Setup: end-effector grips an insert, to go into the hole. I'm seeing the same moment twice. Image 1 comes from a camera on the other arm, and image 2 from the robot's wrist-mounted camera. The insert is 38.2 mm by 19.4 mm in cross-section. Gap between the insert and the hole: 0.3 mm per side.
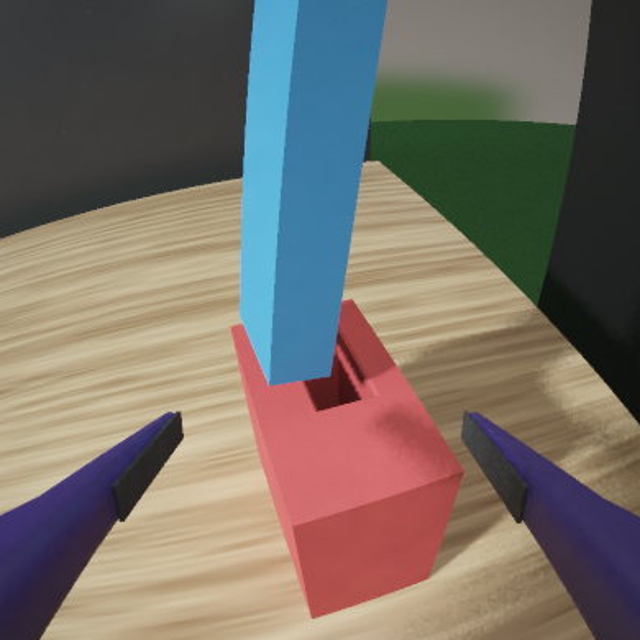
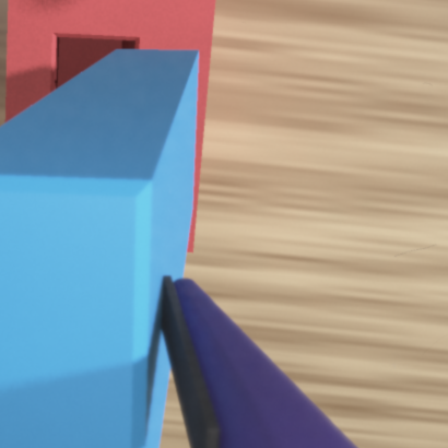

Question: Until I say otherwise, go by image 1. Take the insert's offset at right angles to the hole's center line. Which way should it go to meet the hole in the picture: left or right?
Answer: Right

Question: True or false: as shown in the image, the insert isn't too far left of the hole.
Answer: False

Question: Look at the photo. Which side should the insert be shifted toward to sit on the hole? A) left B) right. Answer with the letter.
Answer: B

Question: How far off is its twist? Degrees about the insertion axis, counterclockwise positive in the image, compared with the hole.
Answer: +3

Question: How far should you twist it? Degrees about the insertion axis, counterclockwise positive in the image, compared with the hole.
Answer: -3

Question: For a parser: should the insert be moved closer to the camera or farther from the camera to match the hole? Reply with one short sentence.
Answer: It should be moved farther from the camera.

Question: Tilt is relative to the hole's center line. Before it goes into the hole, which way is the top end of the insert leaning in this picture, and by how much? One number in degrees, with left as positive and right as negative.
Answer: -9°

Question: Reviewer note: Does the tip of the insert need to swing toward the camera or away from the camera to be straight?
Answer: The tip needs to swing 2° away from the camera.

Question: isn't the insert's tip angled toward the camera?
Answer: yes
